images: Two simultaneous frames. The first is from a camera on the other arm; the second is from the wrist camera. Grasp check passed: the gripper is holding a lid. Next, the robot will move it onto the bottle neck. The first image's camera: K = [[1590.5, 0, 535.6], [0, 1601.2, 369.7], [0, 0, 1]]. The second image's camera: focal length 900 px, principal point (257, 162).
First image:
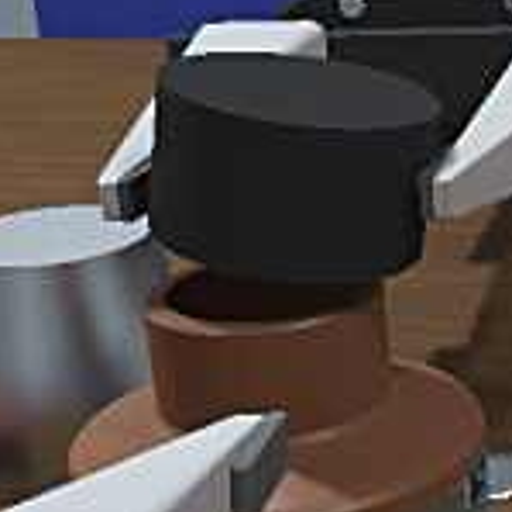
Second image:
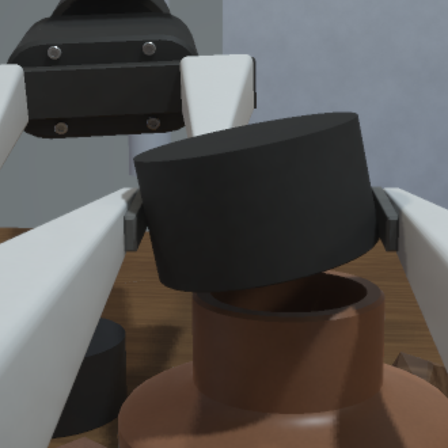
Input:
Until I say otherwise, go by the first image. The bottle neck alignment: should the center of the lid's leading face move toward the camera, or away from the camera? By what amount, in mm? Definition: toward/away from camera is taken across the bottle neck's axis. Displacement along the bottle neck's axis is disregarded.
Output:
Toward, 1.8 mm

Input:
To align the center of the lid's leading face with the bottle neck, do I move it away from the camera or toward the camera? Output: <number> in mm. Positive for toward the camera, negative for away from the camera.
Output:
1.8

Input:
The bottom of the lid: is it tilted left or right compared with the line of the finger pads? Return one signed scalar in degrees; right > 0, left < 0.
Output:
-11

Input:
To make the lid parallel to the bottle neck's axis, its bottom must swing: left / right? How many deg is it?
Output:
Right, 11 degrees

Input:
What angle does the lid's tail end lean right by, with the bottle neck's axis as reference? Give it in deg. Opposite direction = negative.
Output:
11

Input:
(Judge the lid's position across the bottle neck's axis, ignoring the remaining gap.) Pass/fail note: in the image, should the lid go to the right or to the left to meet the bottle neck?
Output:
To the left

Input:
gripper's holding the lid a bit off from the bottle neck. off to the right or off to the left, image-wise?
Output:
to the right

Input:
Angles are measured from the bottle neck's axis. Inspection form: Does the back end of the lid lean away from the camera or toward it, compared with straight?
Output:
The back end leans 3° toward the camera.
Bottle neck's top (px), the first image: (263, 287)
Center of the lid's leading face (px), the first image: (287, 235)
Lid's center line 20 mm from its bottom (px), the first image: (300, 95)
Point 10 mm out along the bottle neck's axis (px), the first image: (255, 219)
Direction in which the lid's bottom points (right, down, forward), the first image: [-0.15, 0.91, 0.39]
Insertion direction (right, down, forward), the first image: [0.04, 0.93, 0.38]
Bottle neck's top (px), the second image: (288, 289)
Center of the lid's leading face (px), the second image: (269, 255)
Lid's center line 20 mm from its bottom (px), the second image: (246, 141)
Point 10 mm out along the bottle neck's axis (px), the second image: (288, 233)
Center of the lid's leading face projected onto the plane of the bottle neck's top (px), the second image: (269, 294)
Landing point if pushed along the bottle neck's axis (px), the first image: (292, 281)
